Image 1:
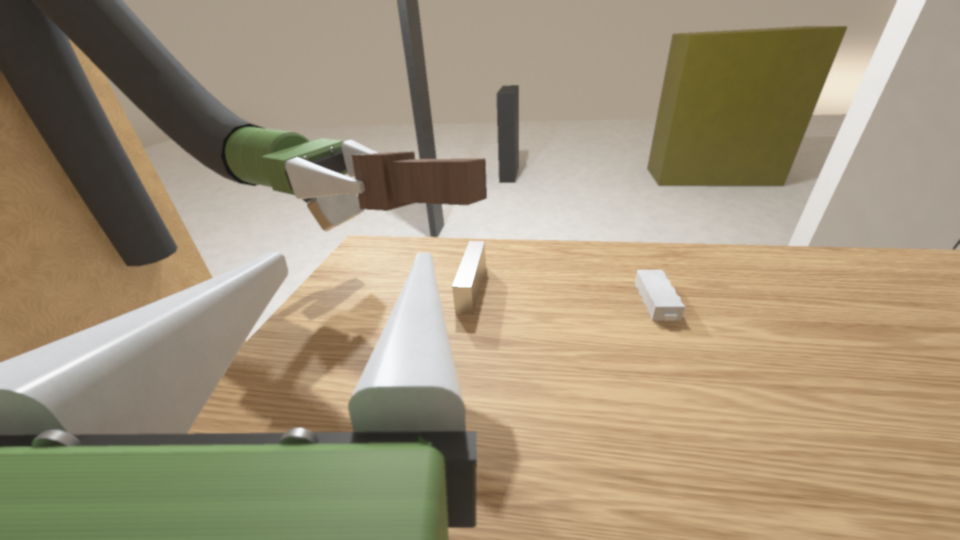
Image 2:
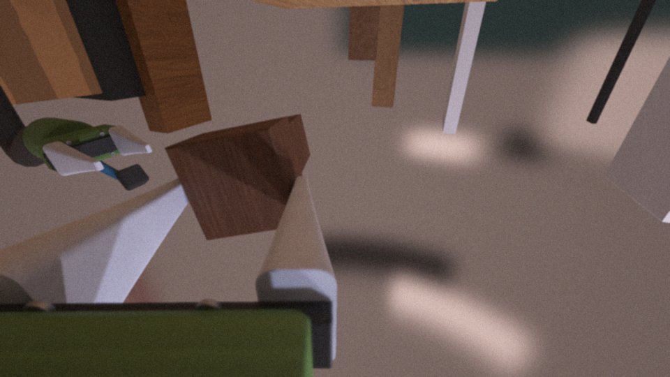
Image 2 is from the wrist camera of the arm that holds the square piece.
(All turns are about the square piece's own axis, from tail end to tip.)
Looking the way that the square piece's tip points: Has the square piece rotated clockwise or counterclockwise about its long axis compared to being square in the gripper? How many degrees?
Counterclockwise, 12 degrees
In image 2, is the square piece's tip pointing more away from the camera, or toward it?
Away
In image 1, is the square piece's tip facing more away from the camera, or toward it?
Toward
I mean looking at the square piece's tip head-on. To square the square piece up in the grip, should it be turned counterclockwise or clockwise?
Counterclockwise
